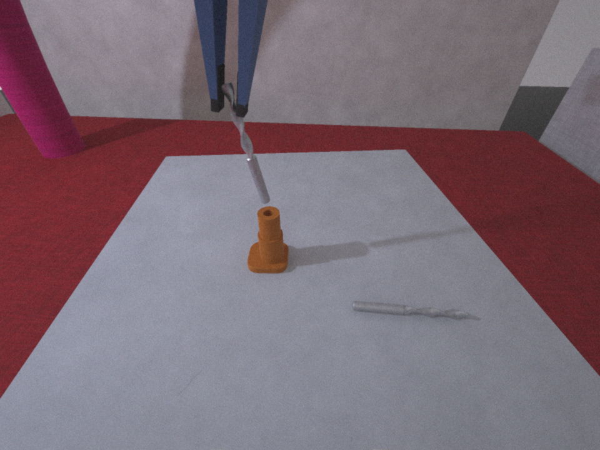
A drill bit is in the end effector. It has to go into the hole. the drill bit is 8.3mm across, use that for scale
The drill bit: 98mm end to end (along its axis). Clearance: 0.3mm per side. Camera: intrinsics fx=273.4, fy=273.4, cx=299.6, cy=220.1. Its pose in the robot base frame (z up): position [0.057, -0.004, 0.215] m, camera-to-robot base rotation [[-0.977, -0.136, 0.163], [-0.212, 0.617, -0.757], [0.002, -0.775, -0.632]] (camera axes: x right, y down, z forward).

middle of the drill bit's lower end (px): (266, 201)
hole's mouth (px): (268, 212)
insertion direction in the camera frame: [0.00, 0.77, 0.63]
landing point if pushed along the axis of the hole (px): (267, 211)
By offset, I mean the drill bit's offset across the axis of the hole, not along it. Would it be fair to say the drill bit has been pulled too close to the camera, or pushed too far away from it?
pushed
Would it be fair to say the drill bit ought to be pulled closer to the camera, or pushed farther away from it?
pulled
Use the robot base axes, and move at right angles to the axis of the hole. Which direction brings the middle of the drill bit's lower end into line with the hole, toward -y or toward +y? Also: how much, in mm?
+y, 2 mm
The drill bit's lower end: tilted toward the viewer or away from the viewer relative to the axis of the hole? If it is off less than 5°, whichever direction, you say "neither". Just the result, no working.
neither
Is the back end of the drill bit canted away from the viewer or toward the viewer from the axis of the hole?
away
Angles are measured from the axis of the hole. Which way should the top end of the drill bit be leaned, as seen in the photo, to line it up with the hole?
Right
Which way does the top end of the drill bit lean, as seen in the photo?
Left
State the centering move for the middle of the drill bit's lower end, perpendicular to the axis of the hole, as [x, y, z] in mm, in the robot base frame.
[-2.0, 1.8, 0.0]
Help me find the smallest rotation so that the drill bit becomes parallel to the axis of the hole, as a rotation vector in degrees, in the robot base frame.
[2, -11, 0]
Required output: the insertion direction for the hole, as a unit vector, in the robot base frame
[0.00, 0.00, -1.00]
